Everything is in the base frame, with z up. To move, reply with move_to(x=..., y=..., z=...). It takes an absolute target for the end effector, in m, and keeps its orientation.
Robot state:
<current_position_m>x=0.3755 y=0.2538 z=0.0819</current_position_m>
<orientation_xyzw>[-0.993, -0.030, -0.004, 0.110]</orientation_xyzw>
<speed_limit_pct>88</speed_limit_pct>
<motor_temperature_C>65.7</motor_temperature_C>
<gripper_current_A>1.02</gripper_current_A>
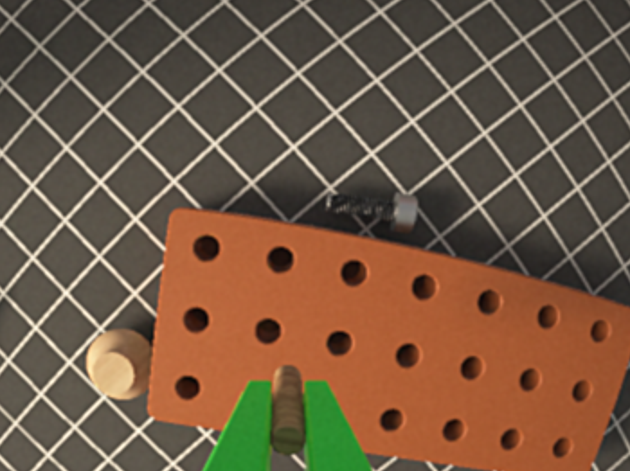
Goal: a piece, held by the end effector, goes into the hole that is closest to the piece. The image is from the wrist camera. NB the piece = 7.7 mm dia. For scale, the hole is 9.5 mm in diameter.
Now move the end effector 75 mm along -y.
move_to(x=0.3755, y=0.1788, z=0.0819)
